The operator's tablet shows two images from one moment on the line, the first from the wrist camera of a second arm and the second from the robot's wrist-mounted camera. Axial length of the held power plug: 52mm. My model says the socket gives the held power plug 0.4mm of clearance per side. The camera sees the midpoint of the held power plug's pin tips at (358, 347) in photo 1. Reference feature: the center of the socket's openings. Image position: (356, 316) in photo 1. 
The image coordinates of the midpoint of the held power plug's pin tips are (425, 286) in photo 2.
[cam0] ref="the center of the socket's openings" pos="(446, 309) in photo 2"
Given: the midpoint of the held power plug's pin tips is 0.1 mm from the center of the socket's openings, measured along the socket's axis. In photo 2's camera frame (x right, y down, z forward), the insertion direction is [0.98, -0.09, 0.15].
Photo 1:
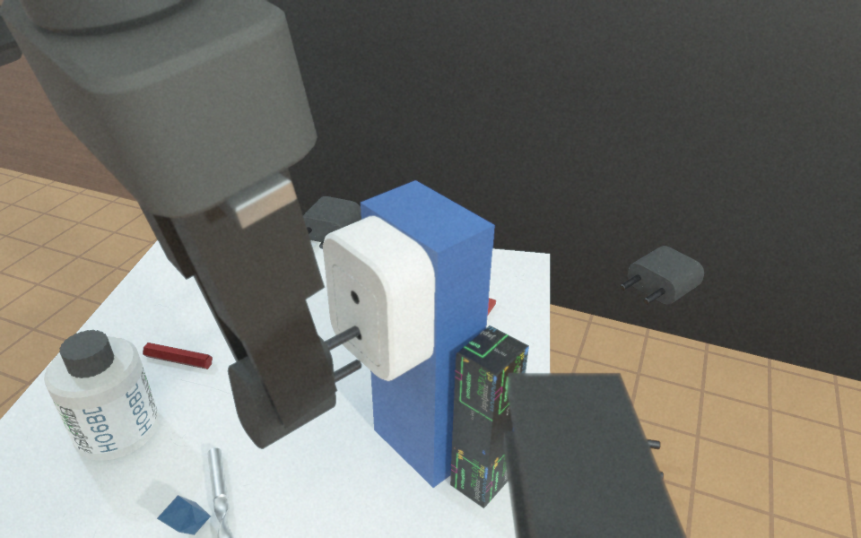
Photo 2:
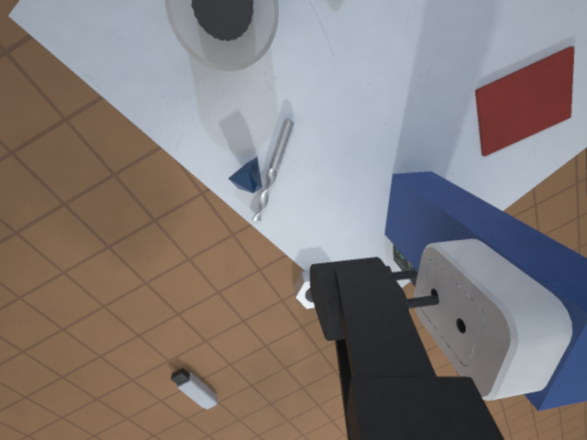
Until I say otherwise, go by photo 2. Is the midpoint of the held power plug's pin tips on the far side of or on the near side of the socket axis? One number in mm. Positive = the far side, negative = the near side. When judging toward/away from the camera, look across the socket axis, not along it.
+12.0
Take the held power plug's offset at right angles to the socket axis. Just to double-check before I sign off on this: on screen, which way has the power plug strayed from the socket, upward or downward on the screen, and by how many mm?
Upward, 11.2 mm
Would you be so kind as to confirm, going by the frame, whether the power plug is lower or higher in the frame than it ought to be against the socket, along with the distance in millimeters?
Higher, 11.2 mm
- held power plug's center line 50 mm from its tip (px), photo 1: (250, 406)
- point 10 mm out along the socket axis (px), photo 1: (335, 326)
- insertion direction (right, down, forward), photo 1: [0.75, -0.38, 0.54]
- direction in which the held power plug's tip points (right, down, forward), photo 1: [0.75, -0.38, 0.54]
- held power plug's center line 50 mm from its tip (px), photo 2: (322, 299)
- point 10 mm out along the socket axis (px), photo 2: (425, 312)
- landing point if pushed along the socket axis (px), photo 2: (426, 285)
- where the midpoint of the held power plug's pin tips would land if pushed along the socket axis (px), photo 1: (358, 346)
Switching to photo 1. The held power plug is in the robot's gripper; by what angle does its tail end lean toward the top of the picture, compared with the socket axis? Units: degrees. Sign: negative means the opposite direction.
0
